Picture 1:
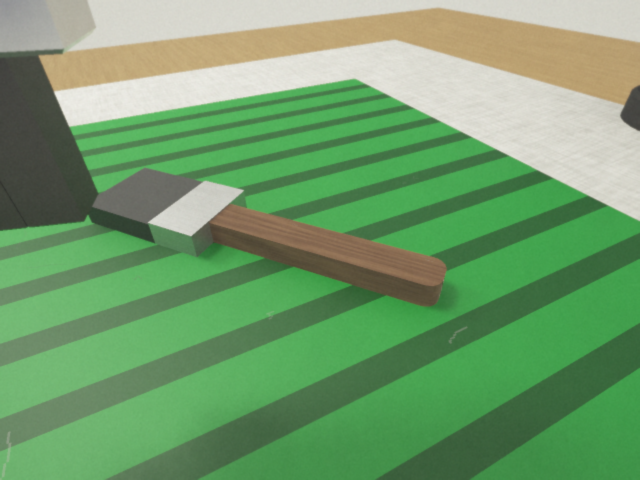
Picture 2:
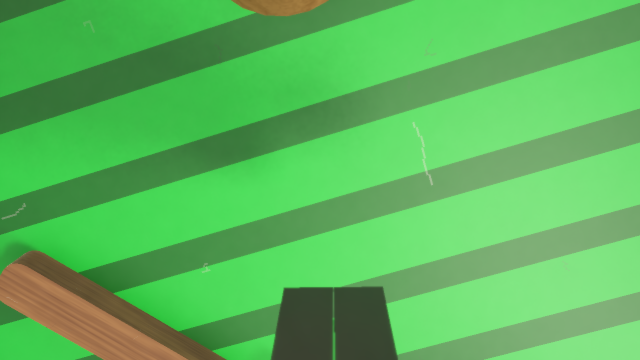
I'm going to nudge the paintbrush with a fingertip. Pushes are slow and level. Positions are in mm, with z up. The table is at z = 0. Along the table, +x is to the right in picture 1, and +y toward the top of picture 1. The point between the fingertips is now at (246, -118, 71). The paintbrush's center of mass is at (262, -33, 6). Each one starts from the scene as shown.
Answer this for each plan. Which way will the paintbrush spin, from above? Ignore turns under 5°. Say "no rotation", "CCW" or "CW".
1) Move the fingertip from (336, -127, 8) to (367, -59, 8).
CCW
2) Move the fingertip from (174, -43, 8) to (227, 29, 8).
CW
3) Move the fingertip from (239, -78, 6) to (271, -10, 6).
CW
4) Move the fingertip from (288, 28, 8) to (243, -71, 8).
CCW
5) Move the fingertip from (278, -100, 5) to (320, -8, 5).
CCW
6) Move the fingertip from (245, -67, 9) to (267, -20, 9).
CW
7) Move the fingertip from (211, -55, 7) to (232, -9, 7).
CW
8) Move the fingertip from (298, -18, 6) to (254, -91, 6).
CW
